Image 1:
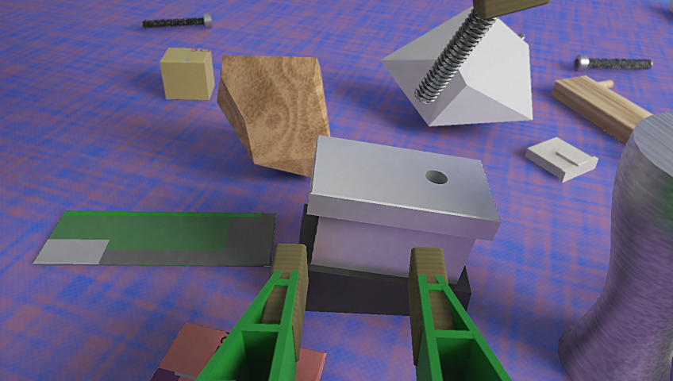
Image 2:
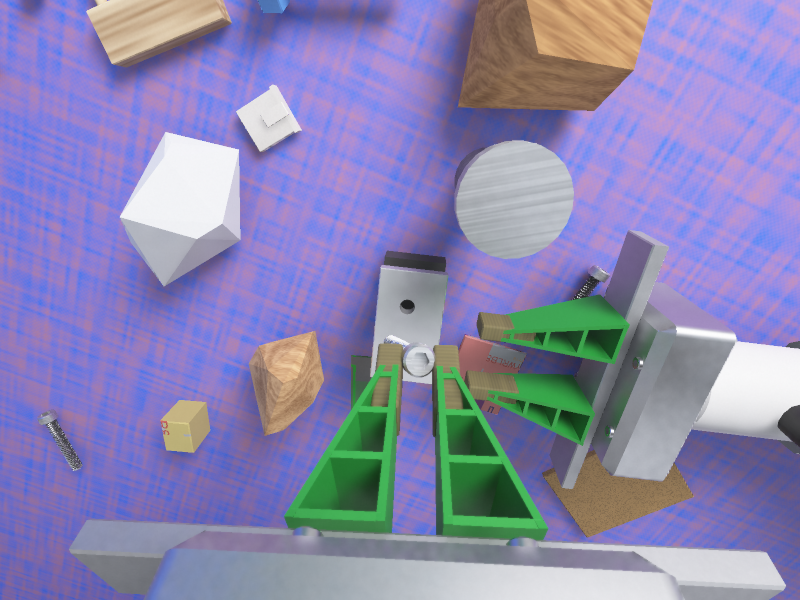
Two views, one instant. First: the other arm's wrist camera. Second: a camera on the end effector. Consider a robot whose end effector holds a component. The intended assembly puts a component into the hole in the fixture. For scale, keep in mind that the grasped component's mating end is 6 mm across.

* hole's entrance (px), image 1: [436, 177]
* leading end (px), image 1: [423, 96]
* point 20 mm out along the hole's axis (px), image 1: [457, 113]
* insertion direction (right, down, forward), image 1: [-0.16, 0.79, 0.59]
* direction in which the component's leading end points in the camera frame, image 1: [-0.39, 0.56, 0.73]
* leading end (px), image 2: [390, 342]
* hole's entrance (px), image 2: [407, 306]
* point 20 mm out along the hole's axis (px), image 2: [405, 321]
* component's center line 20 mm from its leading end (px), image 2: [402, 350]
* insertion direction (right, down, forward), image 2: [0.05, -0.25, 0.97]
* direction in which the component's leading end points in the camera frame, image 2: [-0.21, -0.02, 0.98]
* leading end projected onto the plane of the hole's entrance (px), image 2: [394, 325]
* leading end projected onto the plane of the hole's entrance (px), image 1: [404, 163]

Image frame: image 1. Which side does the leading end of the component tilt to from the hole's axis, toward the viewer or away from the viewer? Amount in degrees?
10 degrees away

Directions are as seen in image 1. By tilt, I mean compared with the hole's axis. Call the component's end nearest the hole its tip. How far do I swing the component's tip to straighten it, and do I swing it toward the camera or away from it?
10°, toward the camera

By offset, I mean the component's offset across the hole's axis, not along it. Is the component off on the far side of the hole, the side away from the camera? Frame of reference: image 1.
Yes

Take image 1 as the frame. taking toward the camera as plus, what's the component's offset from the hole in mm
-2.1 mm

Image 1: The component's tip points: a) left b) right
a

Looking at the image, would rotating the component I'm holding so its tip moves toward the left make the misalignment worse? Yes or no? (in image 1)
Yes
